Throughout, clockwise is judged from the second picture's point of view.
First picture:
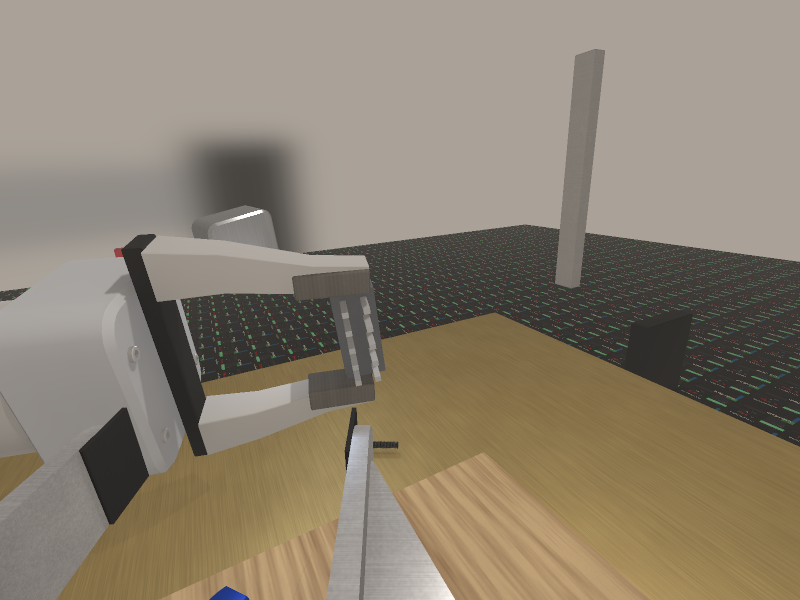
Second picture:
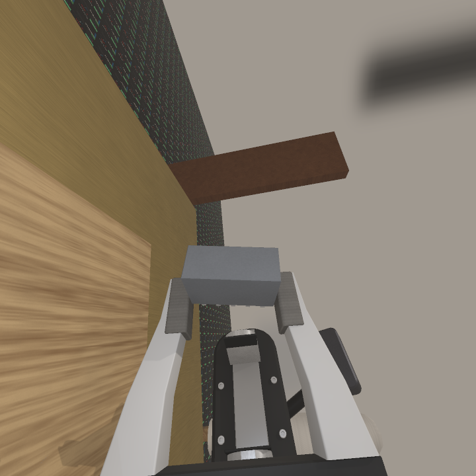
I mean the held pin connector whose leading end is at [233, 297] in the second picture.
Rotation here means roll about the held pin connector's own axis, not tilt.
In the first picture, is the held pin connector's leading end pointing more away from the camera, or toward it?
Toward
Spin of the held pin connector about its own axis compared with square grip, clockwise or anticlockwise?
Clockwise
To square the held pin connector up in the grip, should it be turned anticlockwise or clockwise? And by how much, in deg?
Anticlockwise, 5.7°
